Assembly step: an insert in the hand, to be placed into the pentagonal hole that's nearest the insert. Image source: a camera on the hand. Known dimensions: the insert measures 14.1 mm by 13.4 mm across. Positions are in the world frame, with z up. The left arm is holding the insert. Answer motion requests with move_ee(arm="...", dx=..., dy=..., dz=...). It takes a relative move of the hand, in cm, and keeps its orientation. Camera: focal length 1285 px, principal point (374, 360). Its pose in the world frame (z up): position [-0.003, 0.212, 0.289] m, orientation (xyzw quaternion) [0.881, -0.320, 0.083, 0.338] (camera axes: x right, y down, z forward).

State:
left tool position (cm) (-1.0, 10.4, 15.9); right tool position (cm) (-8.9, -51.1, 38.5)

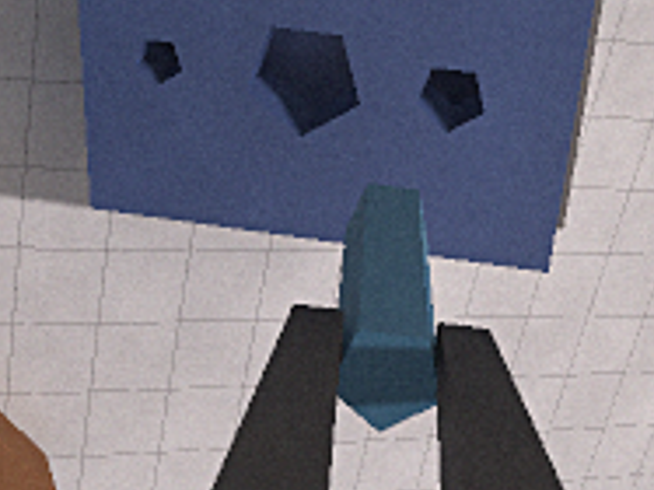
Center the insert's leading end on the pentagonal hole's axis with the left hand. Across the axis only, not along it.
move_ee(arm="left", dx=0.4, dy=-0.2, dz=0.2)
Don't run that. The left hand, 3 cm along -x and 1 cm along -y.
move_ee(arm="left", dx=-3.0, dy=-1.0, dz=0.0)
